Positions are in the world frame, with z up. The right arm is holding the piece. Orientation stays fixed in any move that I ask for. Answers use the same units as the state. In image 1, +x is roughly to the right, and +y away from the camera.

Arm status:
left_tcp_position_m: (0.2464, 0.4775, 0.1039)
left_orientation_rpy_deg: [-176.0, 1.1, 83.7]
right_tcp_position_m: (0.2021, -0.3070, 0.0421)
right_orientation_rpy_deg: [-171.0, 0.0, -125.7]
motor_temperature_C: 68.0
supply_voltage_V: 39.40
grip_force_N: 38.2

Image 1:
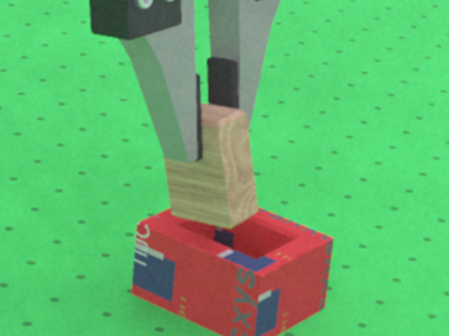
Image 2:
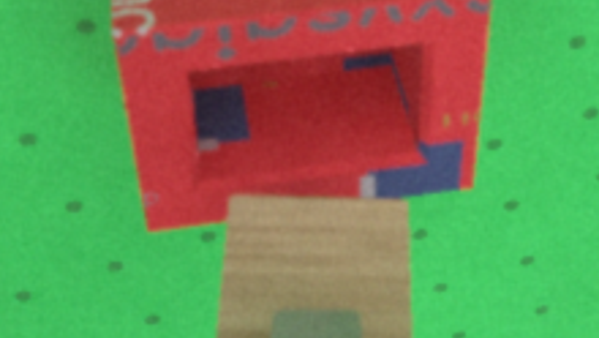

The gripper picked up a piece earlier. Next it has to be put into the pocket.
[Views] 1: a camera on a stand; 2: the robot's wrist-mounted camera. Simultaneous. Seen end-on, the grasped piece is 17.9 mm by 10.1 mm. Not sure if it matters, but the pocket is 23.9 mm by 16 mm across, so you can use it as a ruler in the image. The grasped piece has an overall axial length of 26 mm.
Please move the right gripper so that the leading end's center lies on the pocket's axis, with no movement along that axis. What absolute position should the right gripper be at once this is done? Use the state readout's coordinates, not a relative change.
(0.2071, -0.3001, 0.0421)

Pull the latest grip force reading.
38.2 N
